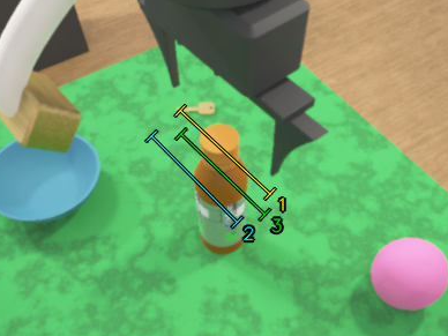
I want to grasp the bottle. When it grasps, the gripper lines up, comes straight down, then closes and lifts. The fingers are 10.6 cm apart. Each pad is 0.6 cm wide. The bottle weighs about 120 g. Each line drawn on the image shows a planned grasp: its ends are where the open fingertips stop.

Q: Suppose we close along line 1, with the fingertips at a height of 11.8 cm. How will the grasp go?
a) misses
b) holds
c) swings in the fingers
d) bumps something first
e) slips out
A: b
